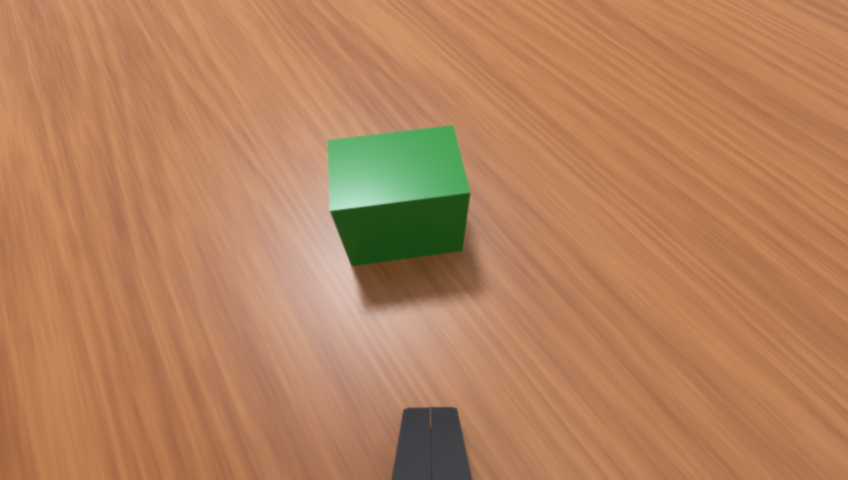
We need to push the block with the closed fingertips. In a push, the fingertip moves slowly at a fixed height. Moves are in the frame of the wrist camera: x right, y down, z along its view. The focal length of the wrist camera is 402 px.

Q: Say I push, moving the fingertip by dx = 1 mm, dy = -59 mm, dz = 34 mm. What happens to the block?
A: It slides, and turns counterclockwise by about 35° (seen from above).
